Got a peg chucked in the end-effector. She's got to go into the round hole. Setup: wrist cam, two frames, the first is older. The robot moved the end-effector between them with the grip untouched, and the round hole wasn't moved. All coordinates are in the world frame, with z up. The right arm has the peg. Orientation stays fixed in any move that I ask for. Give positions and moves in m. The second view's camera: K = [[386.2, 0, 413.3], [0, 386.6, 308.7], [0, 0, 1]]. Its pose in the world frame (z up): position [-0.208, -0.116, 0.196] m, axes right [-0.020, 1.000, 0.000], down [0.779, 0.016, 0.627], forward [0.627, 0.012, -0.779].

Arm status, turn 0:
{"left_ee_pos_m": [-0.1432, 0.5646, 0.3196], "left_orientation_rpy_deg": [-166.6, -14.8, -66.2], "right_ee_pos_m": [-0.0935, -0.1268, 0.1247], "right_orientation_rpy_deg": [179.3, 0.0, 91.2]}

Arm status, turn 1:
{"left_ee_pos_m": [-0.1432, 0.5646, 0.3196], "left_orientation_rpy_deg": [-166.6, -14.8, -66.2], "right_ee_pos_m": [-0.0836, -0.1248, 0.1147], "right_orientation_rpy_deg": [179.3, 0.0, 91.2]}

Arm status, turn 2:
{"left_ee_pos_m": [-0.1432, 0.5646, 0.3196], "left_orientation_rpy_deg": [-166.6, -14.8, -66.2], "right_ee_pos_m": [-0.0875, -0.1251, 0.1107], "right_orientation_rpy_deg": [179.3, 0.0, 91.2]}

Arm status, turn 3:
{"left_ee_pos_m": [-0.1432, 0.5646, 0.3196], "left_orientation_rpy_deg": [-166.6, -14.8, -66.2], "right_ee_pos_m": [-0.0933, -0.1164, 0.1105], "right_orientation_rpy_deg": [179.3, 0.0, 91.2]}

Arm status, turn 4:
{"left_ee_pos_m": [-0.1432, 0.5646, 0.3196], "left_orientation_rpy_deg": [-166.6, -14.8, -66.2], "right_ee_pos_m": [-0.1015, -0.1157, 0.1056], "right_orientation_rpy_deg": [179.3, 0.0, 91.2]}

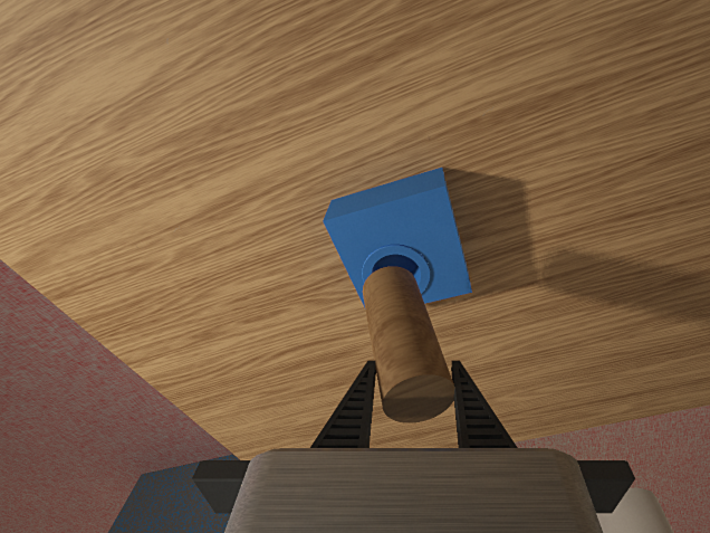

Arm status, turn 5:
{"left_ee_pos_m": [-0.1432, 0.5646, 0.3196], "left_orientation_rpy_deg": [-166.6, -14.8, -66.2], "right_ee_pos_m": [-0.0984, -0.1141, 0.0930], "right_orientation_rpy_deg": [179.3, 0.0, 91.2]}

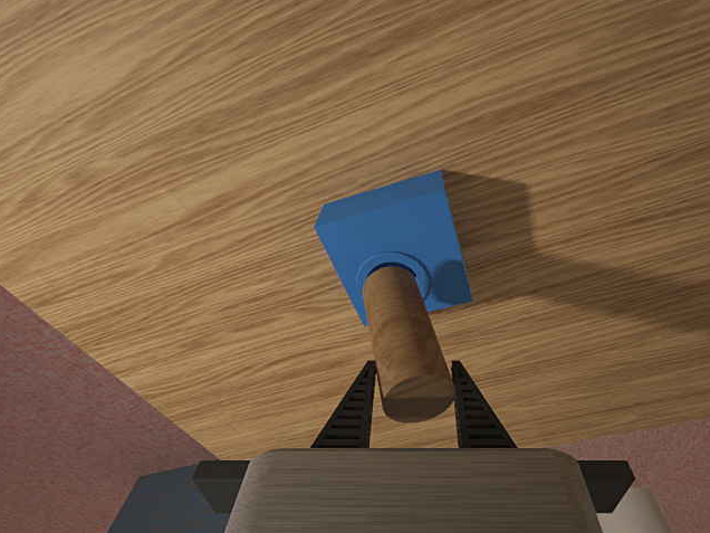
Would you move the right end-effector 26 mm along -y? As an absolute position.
[-0.0984, -0.1401, 0.0930]

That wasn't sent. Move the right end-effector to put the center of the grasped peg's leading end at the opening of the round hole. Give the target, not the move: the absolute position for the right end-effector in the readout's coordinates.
[-0.0907, -0.1138, 0.0775]
